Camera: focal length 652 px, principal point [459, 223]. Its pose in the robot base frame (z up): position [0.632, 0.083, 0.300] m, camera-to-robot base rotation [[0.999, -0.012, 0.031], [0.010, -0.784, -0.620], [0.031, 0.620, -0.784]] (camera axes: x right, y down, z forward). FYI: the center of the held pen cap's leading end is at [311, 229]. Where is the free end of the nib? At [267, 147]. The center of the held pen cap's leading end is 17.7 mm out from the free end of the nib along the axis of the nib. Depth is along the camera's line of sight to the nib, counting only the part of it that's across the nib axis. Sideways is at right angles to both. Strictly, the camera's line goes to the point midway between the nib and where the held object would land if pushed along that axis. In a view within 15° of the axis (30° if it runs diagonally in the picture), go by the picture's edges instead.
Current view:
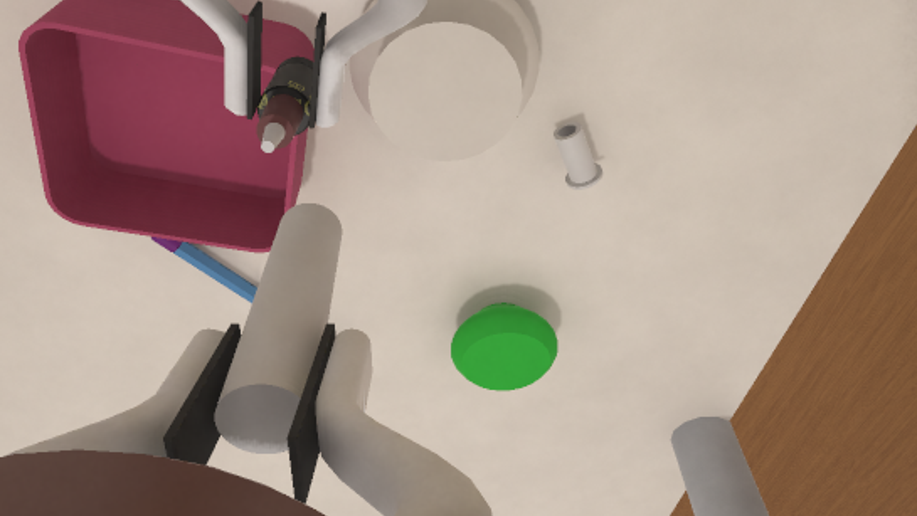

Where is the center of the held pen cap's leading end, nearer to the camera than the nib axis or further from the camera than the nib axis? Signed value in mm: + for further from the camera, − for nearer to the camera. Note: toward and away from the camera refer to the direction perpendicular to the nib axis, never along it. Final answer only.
7.6
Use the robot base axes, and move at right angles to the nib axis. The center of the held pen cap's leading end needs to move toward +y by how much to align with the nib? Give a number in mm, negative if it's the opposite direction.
13.0
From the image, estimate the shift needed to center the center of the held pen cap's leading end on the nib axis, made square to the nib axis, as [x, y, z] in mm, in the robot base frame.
[-10.9, 13.0, -1.8]
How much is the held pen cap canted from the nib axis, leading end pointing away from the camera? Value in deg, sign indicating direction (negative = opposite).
0
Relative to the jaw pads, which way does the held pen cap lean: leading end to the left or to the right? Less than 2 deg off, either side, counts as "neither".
left
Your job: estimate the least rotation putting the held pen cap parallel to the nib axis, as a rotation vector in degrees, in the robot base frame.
[0, 0, 0]
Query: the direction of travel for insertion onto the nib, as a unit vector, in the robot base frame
[-0.05, -0.18, -0.98]
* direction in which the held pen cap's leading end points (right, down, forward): [-0.08, -0.47, 0.88]
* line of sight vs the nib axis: 24 deg
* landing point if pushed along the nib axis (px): [319, 195]
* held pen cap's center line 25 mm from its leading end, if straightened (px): [295, 293]
